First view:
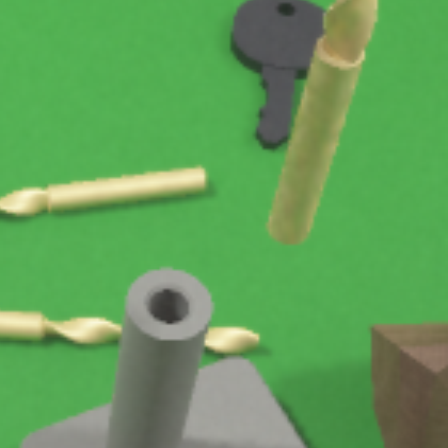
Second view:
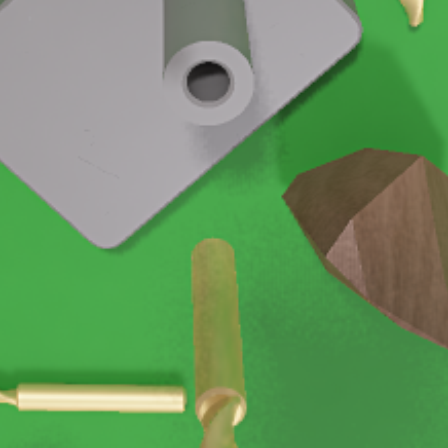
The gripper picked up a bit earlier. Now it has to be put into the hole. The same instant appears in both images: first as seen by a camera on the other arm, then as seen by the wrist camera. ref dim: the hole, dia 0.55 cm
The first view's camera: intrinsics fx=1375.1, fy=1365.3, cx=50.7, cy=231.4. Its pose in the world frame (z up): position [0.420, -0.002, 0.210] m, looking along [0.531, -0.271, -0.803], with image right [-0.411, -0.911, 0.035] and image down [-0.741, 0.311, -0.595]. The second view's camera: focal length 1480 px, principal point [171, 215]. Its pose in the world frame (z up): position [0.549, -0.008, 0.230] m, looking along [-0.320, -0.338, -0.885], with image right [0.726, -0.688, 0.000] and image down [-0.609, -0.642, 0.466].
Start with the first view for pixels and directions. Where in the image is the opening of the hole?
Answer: [169, 304]
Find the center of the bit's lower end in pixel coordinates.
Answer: [287, 230]
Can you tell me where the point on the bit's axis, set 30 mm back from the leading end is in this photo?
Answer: [339, 54]
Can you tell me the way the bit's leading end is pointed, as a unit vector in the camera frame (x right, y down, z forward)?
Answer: [-0.04, 0.60, 0.80]
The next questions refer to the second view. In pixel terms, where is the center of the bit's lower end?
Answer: [212, 254]
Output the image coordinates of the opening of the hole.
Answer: [208, 83]
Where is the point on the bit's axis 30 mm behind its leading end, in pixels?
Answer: [220, 404]
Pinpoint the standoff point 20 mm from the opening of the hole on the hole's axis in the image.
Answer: [212, 152]
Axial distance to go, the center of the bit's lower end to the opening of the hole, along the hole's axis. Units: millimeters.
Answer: 22.0 mm
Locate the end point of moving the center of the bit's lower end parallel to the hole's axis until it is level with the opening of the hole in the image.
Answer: [208, 171]
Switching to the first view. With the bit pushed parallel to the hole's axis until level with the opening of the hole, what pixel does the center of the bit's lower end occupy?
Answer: [258, 329]
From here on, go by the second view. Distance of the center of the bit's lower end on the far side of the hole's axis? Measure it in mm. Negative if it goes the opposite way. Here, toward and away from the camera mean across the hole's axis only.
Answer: 12.1
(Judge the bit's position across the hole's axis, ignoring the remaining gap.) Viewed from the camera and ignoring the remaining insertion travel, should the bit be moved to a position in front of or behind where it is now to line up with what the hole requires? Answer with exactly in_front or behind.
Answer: in_front
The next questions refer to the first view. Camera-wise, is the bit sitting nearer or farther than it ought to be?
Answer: nearer
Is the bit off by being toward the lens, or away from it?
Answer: Toward the lens, 0.7 mm.
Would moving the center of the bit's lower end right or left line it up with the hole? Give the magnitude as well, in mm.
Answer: Left, 12.1 mm
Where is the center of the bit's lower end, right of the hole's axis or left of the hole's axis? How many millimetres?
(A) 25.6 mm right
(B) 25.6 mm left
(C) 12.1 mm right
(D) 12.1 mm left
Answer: C
